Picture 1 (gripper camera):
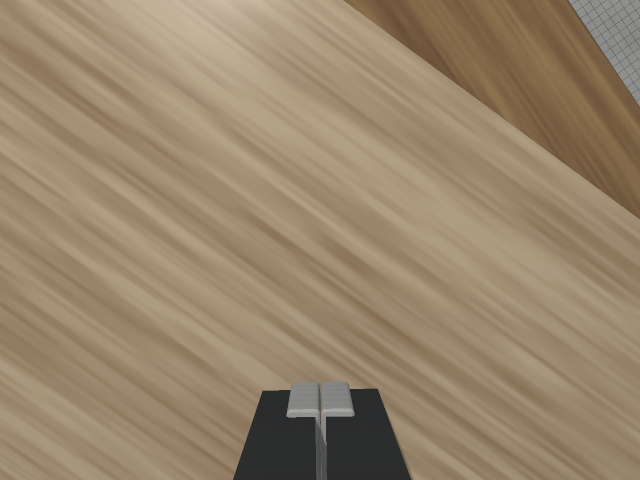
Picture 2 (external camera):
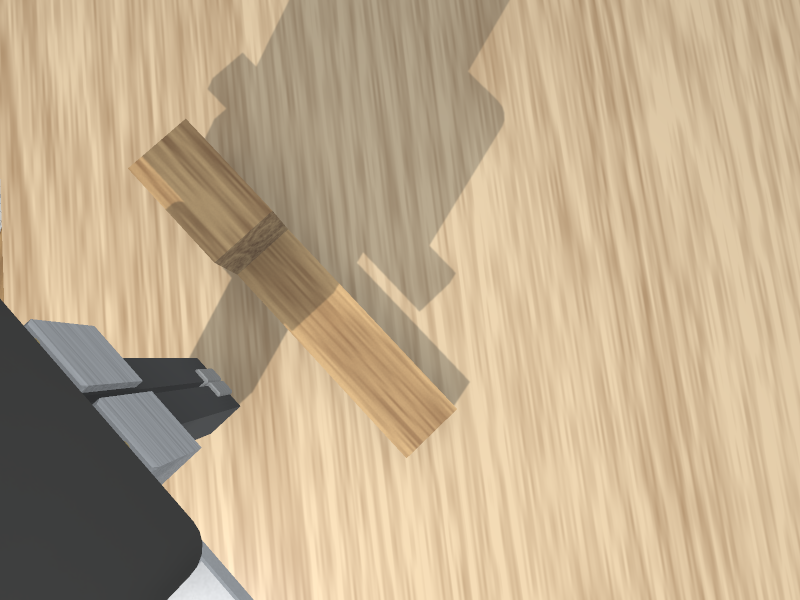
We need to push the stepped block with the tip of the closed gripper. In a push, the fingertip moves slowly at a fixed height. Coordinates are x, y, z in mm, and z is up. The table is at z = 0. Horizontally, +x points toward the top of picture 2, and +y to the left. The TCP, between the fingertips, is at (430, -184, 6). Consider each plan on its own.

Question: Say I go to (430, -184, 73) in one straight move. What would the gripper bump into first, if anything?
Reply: Nothing

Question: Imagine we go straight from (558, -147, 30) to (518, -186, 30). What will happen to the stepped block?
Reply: It slides along with almost no turn.

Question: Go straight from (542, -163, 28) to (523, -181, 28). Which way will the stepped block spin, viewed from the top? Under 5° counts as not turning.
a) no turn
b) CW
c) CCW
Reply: a

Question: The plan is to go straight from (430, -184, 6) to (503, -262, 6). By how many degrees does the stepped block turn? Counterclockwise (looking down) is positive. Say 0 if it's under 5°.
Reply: 55

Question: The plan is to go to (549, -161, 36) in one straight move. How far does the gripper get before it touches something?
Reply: About 72 mm

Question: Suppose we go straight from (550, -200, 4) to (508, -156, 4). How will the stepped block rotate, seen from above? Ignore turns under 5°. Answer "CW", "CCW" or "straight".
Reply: CCW

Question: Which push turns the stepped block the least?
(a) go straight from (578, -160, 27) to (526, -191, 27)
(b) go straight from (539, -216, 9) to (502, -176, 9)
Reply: (a)

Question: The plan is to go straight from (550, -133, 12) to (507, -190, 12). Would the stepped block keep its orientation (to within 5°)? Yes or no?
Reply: Yes

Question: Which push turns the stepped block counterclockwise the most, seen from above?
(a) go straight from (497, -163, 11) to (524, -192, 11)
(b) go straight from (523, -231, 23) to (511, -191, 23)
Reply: (b)

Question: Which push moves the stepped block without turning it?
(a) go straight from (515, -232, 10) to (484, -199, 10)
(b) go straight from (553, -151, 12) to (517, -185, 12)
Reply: (b)

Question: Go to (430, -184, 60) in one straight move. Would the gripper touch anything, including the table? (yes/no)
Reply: no

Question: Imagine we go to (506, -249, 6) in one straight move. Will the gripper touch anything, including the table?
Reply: Yes

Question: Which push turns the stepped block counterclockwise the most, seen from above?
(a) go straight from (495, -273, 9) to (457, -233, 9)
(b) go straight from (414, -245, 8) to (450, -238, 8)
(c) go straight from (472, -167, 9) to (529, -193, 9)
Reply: (b)

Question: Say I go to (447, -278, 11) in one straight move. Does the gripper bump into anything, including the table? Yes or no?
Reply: Yes
